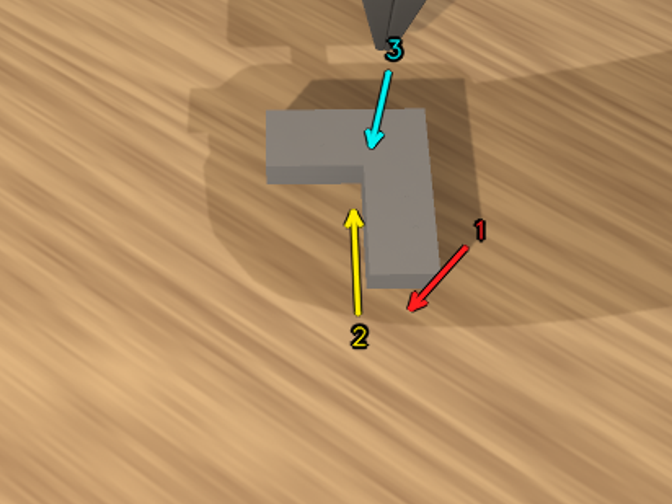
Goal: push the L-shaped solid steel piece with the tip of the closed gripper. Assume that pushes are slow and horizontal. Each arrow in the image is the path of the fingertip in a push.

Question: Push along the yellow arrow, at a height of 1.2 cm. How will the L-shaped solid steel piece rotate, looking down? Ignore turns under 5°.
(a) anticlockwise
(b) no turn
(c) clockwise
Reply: b
